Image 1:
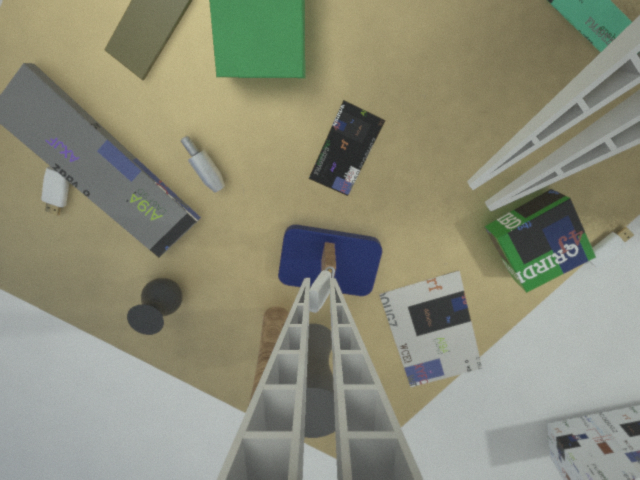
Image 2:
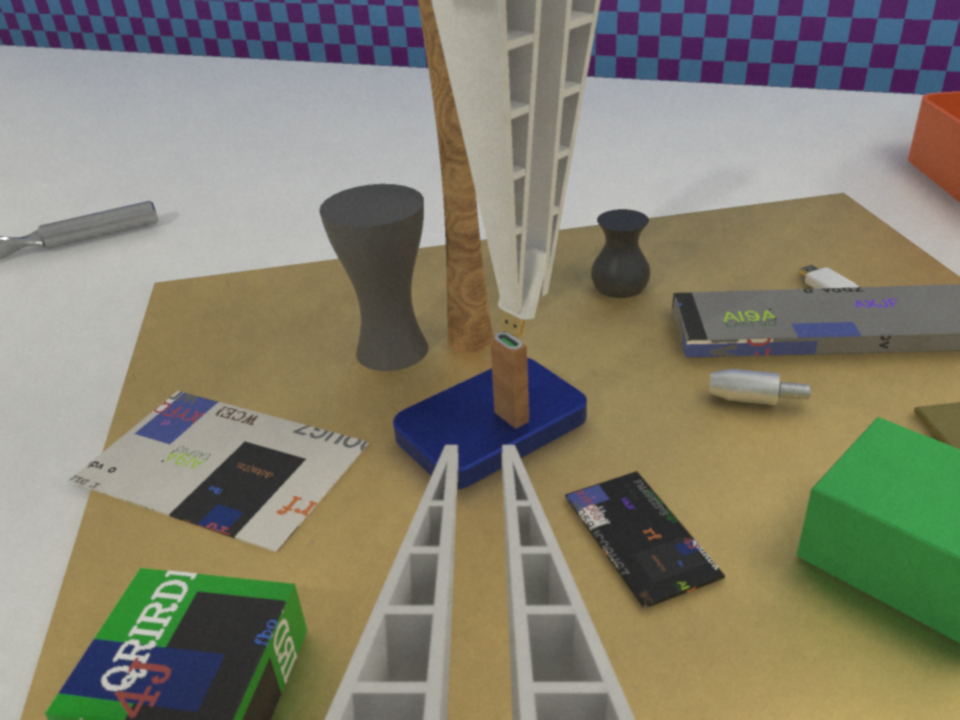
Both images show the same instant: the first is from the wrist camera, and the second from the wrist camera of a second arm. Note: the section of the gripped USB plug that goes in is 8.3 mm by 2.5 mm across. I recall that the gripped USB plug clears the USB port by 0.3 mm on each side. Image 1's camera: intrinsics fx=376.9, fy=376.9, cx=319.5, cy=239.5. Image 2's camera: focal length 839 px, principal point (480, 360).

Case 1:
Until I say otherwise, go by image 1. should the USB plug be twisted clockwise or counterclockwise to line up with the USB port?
clockwise

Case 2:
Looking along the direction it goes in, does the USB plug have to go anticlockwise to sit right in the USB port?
No

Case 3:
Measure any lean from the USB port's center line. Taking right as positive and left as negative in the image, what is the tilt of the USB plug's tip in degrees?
17°

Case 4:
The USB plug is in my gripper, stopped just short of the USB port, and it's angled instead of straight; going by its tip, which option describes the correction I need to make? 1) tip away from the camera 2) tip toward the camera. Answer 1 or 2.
2

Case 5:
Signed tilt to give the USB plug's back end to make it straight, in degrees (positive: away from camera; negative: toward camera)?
+4°

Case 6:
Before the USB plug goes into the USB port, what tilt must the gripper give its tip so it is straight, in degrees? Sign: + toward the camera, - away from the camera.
+4°

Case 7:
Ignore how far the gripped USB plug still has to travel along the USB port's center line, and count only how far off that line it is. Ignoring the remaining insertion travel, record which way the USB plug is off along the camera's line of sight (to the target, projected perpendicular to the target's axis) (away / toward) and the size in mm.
Toward, 2 mm

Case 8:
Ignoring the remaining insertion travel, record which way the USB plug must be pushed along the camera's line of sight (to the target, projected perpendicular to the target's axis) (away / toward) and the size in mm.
Away, 2 mm

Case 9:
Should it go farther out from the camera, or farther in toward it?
Farther out from the camera, 2 mm.
